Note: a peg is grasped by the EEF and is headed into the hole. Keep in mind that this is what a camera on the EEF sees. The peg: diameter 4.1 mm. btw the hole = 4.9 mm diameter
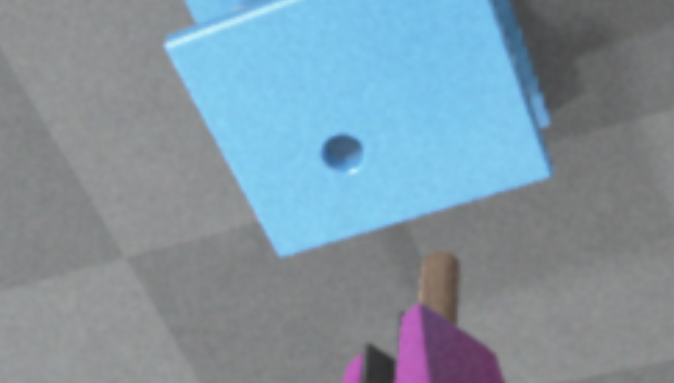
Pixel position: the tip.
[441, 266]

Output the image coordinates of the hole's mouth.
[343, 154]

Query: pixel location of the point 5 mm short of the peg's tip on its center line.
[438, 296]

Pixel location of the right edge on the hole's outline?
[364, 156]

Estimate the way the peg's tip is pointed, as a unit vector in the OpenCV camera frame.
[0.10, -0.68, 0.72]

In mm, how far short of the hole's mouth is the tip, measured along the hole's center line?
16 mm

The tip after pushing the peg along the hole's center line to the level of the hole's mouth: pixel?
[445, 186]

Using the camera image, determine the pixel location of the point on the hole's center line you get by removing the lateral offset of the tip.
[329, 232]

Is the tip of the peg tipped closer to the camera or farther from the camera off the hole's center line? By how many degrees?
Closer, 2.1 degrees

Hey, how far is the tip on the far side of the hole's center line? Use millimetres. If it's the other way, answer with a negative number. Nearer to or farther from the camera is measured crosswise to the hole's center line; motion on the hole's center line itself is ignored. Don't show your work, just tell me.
3

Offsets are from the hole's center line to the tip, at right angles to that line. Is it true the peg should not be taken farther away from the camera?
Yes

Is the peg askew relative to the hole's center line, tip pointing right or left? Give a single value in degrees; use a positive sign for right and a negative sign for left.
1.3
